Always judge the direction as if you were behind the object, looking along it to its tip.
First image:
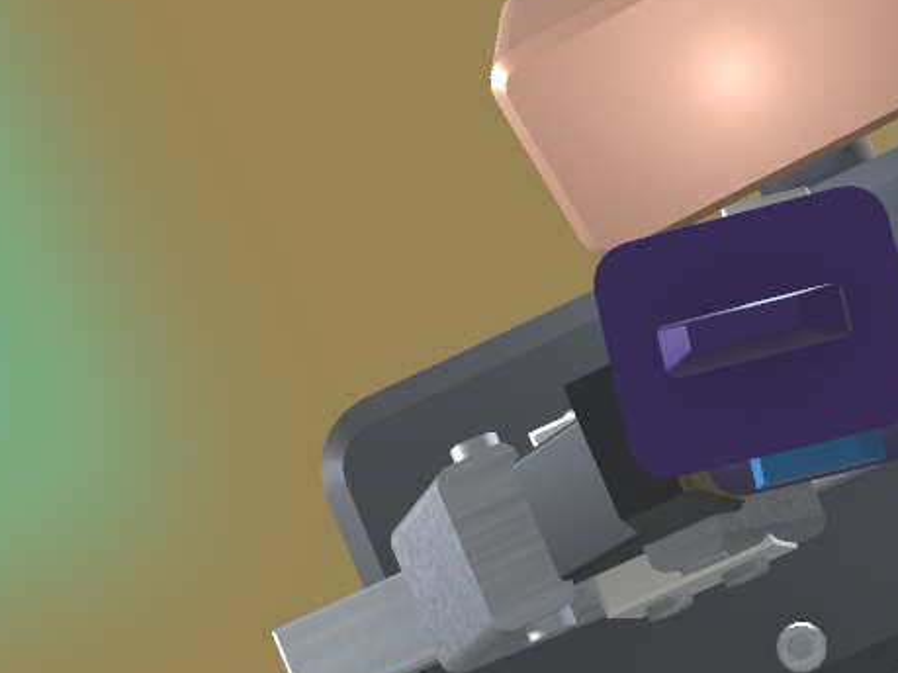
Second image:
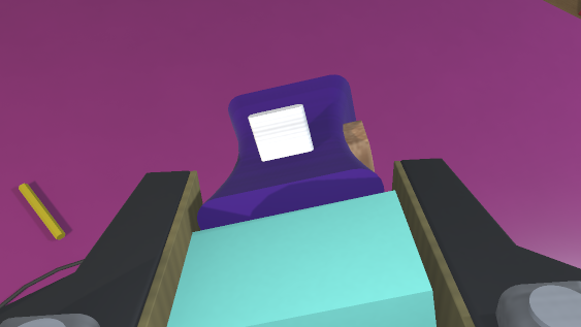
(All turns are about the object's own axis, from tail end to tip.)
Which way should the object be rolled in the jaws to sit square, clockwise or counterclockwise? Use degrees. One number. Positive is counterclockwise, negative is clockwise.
-11
